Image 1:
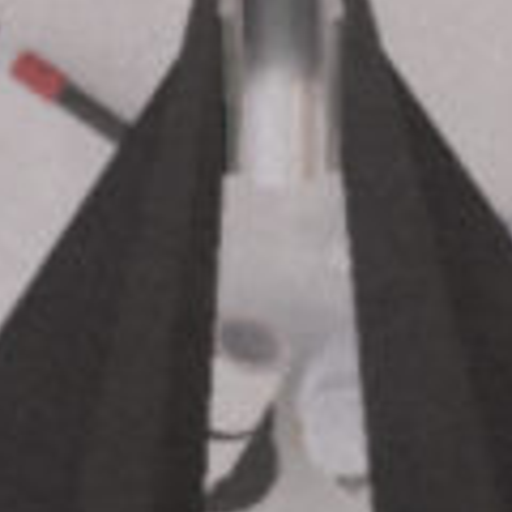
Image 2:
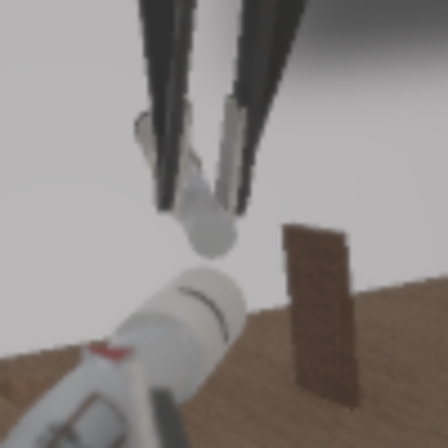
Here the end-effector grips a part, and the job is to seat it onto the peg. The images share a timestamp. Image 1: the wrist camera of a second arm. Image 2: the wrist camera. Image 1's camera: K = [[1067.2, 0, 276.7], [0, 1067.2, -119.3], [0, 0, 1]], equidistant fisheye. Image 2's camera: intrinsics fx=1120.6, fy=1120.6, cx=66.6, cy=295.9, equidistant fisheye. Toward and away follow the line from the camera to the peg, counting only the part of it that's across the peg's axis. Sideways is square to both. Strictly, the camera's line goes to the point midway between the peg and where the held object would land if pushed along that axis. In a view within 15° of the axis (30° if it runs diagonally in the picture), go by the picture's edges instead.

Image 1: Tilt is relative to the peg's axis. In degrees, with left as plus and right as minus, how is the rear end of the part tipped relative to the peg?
+22.4°

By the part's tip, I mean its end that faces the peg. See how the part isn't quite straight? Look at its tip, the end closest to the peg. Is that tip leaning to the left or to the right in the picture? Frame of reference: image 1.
Right

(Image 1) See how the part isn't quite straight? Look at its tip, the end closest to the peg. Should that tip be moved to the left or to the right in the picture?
Left

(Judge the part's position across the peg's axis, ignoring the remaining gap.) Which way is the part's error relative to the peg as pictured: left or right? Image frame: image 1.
Left

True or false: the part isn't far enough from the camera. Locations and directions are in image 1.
False
